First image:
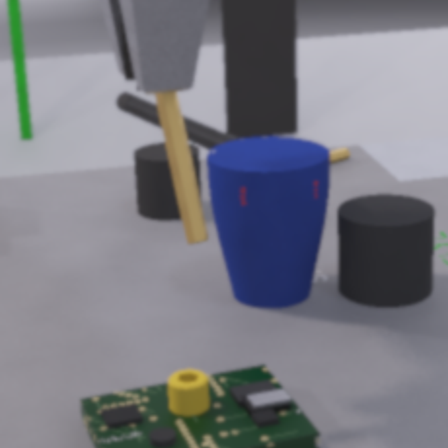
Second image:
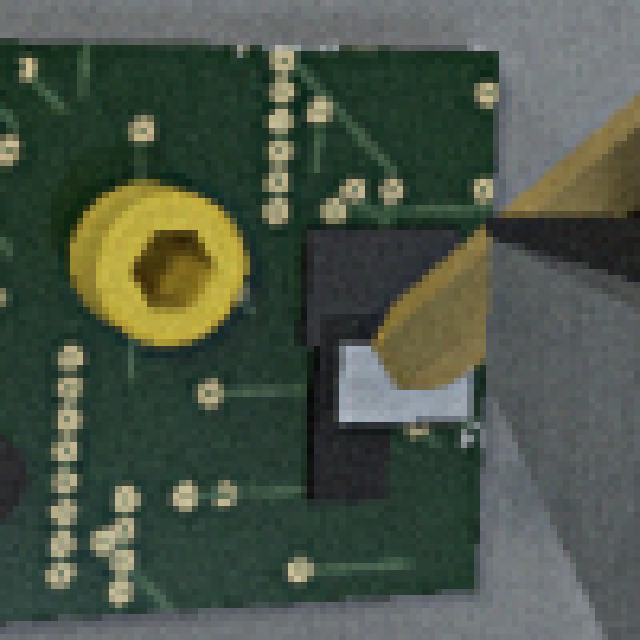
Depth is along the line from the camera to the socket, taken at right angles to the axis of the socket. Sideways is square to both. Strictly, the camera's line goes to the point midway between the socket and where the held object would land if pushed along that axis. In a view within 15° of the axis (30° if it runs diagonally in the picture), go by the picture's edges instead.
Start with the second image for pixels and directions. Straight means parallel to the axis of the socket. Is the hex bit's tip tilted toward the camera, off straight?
No.
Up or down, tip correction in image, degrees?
Up 16°
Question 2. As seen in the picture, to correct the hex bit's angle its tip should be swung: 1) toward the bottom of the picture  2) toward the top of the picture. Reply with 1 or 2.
2
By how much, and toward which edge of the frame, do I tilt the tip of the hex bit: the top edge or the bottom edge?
16° toward the top edge
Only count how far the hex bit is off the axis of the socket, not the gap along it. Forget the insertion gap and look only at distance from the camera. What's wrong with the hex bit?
Too far from the camera.
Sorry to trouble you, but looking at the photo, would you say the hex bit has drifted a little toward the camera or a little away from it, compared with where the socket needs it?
away
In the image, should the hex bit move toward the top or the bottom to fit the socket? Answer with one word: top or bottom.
bottom
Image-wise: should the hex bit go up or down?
Down
